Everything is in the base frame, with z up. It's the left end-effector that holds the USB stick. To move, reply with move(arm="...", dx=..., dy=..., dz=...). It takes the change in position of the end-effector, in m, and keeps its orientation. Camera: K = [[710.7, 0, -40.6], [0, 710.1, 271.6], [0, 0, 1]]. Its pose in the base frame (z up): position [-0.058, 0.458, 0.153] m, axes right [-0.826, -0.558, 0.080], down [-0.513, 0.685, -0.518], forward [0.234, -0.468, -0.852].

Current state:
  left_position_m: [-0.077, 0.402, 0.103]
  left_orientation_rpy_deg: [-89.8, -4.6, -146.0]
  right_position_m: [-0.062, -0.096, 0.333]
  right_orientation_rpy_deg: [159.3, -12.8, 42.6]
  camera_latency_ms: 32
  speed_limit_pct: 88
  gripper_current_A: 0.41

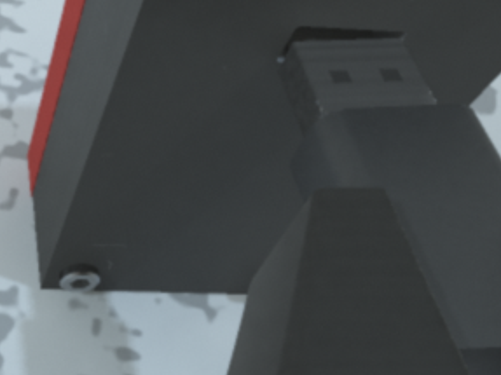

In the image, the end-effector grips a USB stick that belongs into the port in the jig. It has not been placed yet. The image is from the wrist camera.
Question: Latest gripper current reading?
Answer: 0.41 A
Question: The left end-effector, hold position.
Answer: move(arm="left", dx=0.000, dy=0.000, dz=0.000)
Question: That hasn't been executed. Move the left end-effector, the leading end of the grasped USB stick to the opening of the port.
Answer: move(arm="left", dx=0.000, dy=0.000, dz=0.001)
